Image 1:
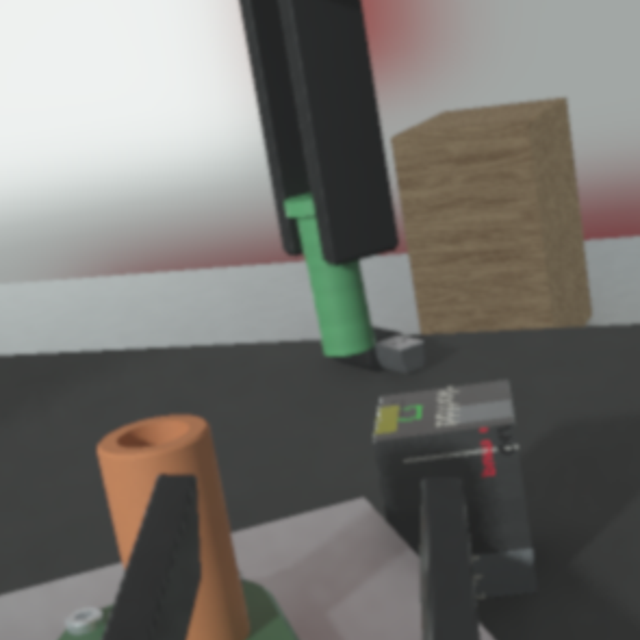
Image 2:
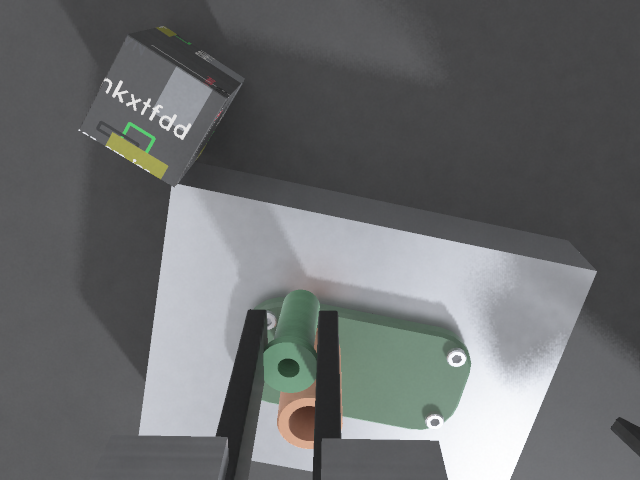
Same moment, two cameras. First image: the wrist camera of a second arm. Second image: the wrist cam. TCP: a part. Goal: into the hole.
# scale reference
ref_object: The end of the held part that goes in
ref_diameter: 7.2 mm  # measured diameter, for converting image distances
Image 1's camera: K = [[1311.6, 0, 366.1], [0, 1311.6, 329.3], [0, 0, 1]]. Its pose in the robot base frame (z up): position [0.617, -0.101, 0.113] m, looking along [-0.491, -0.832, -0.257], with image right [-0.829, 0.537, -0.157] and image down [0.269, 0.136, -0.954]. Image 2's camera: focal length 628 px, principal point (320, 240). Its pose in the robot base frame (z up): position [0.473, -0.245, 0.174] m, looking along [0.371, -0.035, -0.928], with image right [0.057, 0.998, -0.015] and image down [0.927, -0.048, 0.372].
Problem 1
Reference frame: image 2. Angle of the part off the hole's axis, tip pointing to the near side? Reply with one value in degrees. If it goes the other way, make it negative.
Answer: 0
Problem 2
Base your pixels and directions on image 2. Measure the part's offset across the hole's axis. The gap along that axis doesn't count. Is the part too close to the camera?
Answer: Yes.
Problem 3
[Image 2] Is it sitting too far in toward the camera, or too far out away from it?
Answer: Too far in toward the camera
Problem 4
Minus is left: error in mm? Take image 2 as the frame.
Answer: -3.3 mm
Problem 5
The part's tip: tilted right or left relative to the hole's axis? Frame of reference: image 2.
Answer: right
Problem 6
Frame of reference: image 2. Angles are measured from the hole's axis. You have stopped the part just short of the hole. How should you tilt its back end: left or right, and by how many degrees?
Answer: Right, 3°
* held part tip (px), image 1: (350, 348)
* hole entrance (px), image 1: (153, 434)
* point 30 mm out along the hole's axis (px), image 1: (104, 204)
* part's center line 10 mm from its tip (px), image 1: (336, 278)
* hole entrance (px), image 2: (309, 423)
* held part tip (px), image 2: (301, 306)
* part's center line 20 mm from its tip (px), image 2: (289, 362)
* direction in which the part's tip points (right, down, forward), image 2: [0.07, -0.37, 0.92]
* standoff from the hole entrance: 2.8 mm
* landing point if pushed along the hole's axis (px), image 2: (302, 299)
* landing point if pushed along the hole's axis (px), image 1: (353, 367)
